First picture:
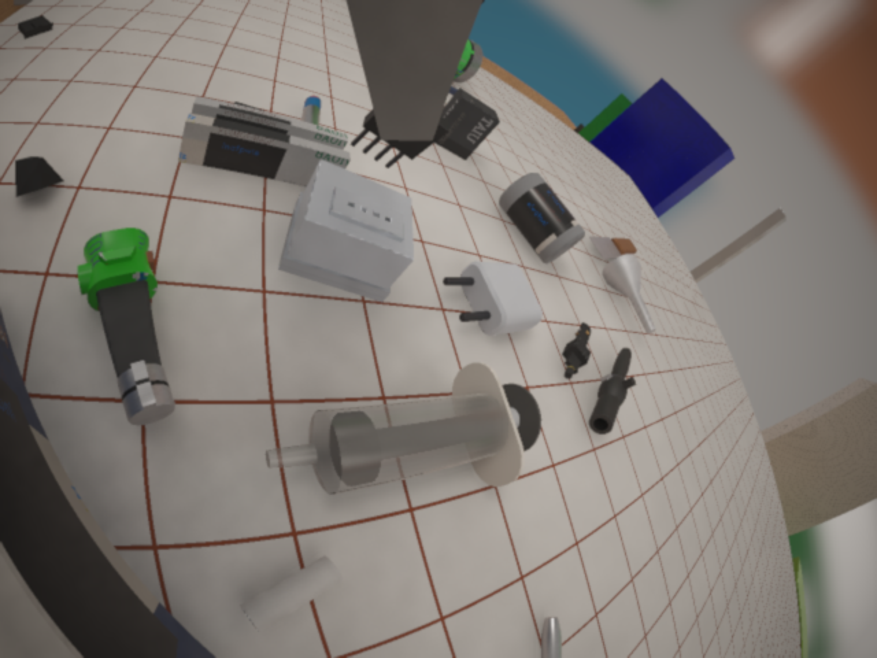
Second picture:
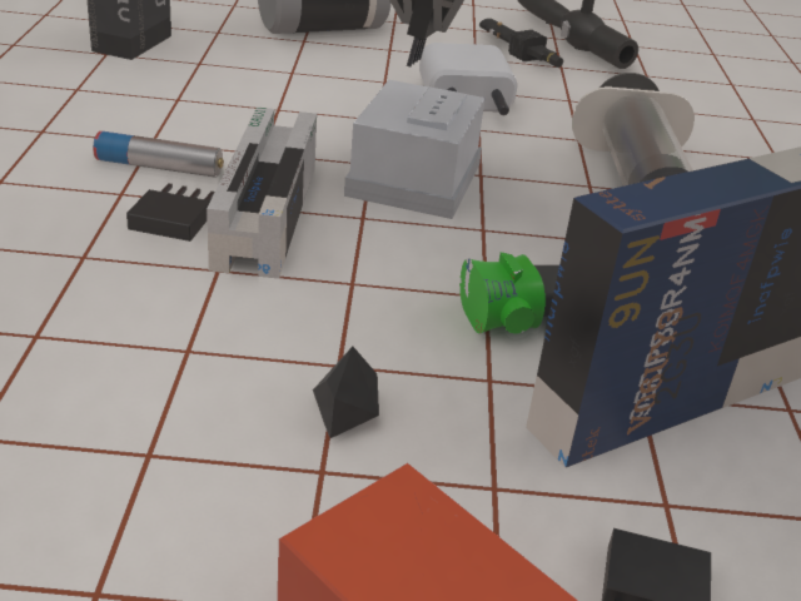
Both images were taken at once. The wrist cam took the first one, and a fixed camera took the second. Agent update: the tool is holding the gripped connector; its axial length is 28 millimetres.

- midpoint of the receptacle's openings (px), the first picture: [370, 211]
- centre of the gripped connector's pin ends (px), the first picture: [369, 155]
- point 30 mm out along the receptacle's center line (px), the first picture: [413, 151]
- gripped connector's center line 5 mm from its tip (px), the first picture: [378, 147]
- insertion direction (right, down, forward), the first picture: [-0.57, 0.47, 0.68]
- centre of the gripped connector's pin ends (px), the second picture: [413, 62]
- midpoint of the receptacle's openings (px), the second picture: [437, 104]
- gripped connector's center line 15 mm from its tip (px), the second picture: [426, 18]
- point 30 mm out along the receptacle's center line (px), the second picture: [447, 19]
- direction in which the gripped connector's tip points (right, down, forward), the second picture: [-0.27, 0.87, 0.42]
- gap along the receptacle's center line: 17.0 mm
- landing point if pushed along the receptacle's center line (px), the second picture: [409, 110]
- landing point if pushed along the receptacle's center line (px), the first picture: [348, 189]
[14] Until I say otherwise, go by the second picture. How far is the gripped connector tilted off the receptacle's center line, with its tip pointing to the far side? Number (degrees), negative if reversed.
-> -9
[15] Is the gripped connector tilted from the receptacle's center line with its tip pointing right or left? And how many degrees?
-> left, 10 degrees
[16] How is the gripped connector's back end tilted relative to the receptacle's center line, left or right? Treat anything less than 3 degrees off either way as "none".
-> right
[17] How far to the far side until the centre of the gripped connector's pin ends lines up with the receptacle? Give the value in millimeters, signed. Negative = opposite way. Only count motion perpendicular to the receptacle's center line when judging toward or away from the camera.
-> 7.6
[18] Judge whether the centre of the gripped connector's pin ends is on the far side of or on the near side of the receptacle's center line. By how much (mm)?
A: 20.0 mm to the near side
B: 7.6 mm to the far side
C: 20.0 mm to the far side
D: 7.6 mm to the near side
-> D
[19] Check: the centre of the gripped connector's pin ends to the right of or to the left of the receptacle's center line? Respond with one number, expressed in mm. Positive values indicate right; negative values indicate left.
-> -9.7
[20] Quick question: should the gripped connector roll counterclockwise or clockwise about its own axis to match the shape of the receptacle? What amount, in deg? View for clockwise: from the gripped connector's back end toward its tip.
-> clockwise, 1 degree
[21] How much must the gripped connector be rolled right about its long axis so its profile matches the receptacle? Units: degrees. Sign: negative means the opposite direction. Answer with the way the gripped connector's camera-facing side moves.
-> -1
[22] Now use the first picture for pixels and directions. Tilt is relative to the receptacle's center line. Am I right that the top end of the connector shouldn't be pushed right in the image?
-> Yes
